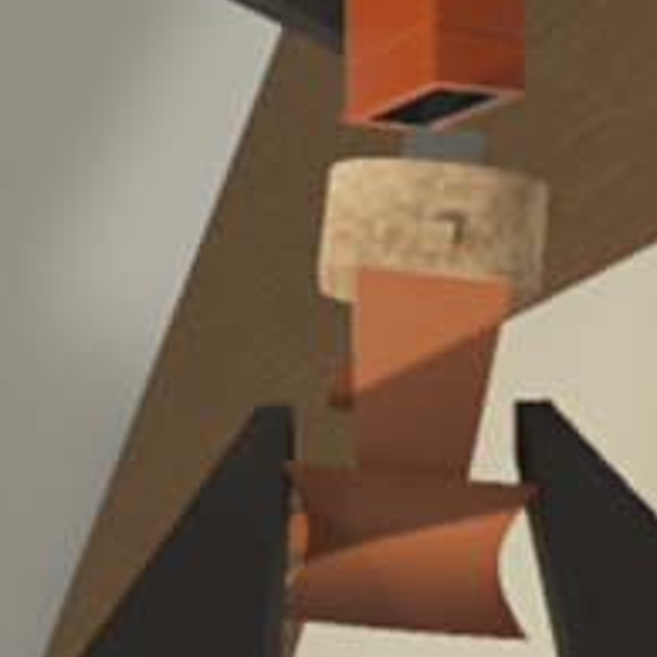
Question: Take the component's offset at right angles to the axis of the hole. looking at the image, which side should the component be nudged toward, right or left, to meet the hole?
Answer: left
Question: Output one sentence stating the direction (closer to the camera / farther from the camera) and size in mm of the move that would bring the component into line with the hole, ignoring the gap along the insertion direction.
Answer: Move it 10 mm farther from the camera.
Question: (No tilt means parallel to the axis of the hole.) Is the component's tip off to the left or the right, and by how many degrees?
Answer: The right, 6°
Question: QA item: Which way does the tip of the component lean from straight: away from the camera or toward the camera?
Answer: The tip leans 3° away from the camera.
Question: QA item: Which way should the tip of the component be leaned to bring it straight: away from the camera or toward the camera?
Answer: The tip should be leaned 3° toward the camera.
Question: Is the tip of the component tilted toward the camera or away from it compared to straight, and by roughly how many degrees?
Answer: Away from the camera, 3°
